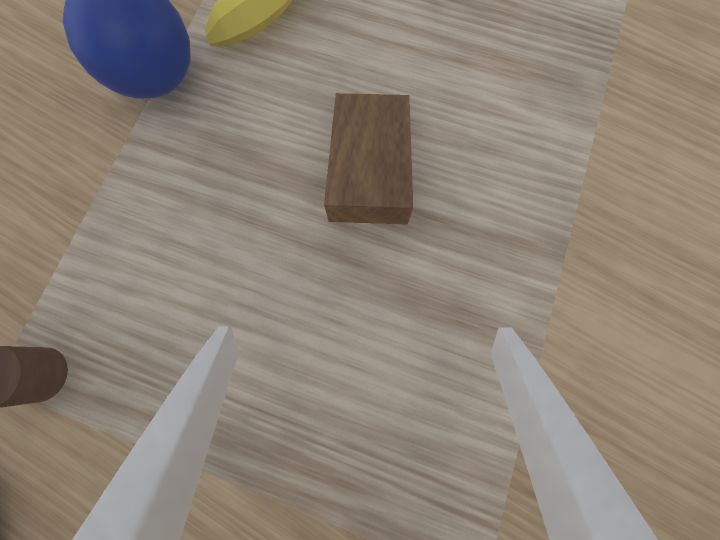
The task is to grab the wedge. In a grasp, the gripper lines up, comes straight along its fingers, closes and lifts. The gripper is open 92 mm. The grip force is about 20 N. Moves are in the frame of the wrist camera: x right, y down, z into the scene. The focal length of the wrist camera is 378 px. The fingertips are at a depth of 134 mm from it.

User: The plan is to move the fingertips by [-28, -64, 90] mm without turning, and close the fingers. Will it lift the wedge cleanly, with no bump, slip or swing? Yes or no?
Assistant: No

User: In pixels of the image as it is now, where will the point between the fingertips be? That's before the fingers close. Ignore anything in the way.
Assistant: [315, 204]

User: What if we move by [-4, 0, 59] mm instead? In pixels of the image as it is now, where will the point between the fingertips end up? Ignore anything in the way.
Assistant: [354, 318]

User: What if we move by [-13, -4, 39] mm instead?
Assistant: [335, 314]

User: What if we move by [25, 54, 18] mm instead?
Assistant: [425, 466]

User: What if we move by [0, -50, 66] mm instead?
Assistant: [362, 222]

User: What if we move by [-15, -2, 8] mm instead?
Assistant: [323, 329]

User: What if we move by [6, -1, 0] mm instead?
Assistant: [381, 336]

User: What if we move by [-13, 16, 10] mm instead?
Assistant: [331, 375]
